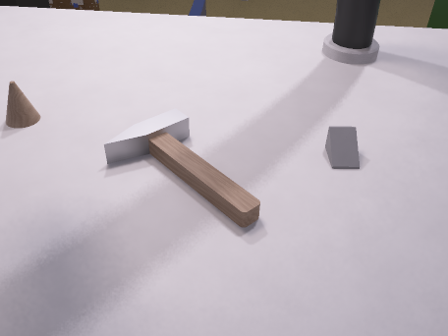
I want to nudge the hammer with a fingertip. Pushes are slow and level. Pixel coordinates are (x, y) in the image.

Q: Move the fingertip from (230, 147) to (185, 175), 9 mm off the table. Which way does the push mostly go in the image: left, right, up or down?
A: left

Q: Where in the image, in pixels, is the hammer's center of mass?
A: (157, 137)

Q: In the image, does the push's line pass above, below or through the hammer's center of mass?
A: Below it

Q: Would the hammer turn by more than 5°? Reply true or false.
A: true
